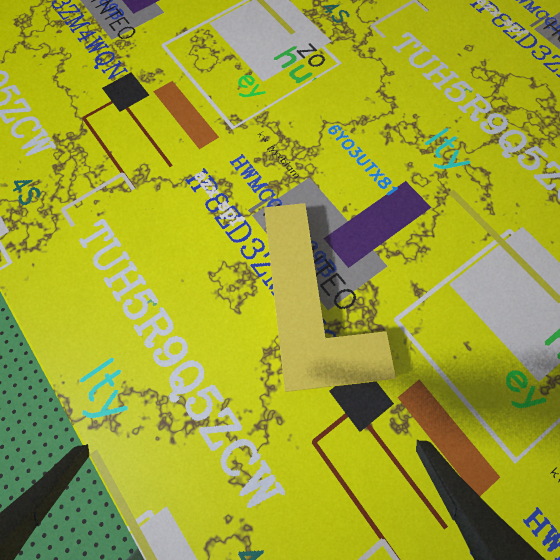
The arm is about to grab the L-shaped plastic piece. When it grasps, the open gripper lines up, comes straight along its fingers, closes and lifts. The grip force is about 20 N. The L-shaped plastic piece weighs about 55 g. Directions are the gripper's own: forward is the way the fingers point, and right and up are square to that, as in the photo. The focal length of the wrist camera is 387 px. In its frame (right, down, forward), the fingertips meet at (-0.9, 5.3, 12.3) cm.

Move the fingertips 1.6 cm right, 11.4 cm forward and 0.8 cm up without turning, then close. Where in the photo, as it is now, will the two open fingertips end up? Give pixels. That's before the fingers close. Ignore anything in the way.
(205, 315) and (378, 313)

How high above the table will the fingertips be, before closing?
0.7 cm

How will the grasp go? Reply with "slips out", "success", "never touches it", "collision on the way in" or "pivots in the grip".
success

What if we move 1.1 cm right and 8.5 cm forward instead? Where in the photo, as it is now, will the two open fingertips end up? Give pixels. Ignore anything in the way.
(185, 347) and (381, 344)

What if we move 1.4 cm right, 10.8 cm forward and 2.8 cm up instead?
(198, 287) and (379, 284)
